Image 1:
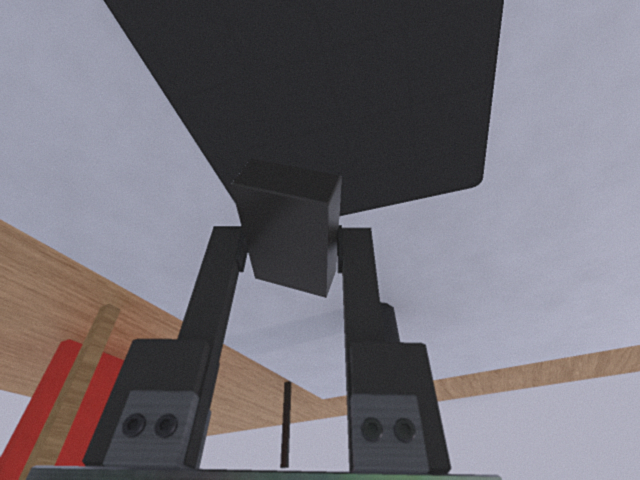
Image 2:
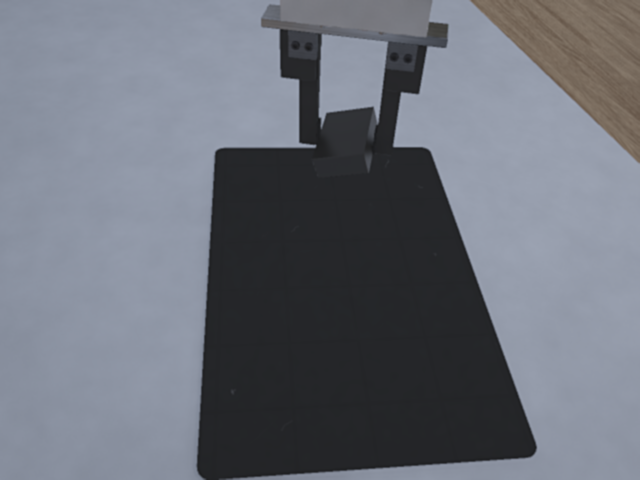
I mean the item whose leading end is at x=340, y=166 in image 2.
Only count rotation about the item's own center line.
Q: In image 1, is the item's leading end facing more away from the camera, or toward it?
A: away

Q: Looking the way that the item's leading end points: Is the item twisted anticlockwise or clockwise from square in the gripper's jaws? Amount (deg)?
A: clockwise, 17°

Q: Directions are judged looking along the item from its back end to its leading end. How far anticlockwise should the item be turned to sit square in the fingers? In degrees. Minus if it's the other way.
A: 17
